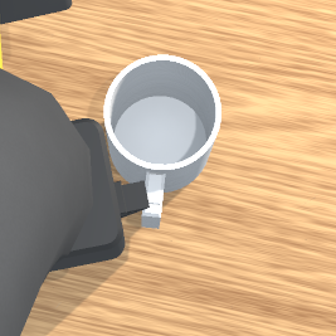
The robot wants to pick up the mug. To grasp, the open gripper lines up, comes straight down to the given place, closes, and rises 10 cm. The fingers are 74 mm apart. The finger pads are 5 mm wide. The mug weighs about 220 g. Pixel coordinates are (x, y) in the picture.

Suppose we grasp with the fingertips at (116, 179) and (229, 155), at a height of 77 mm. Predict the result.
It's held firmly, and lifts cleanly.
